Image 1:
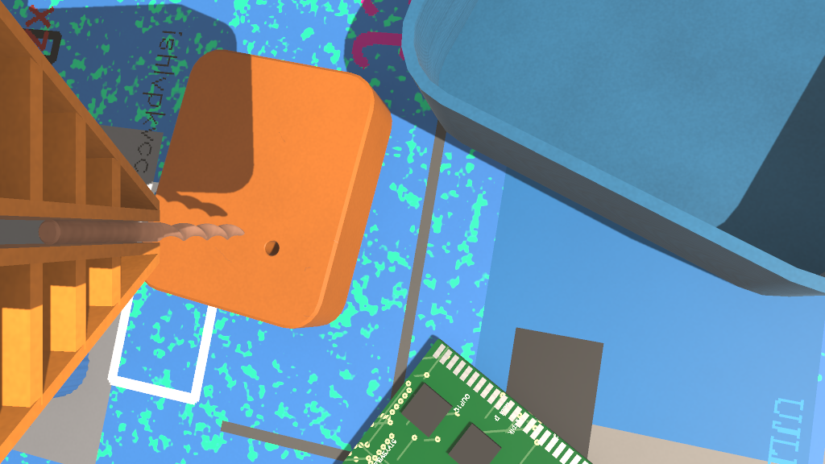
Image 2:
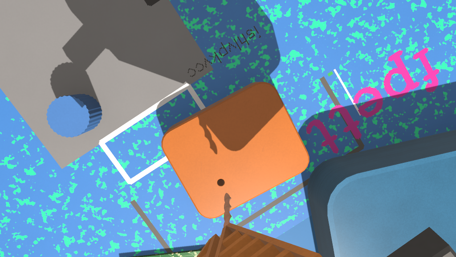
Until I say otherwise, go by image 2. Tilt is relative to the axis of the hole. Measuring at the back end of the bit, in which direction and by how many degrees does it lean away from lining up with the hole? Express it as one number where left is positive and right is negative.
+4.5°

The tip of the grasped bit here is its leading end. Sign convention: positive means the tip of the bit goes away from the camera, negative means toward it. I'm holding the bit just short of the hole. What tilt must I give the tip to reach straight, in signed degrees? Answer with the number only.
5.1

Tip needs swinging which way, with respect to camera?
Away from the camera.

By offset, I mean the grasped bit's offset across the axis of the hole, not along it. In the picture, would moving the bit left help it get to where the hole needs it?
Yes

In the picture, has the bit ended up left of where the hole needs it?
No

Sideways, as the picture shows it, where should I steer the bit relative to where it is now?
Further left
